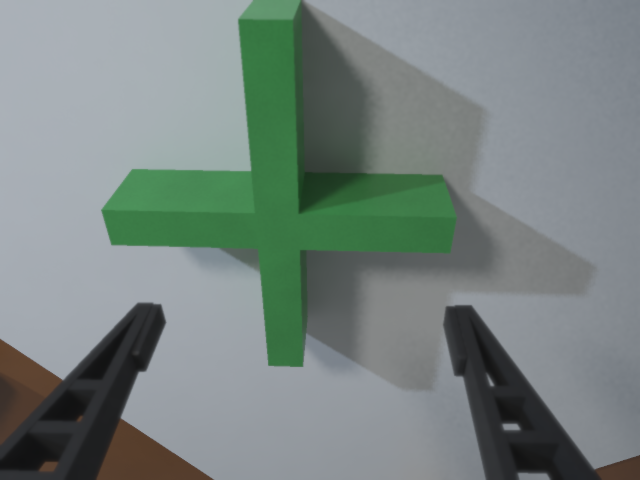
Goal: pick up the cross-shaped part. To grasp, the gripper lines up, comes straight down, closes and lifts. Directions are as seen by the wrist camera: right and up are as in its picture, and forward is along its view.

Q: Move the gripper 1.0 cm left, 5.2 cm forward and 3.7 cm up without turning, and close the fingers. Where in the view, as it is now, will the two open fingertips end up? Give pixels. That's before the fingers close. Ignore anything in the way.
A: [181, 180] and [374, 179]

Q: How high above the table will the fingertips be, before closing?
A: 3.7 cm

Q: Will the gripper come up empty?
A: Yes

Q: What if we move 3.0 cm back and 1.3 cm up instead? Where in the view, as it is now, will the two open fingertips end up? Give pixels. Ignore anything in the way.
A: [112, 264] and [487, 266]
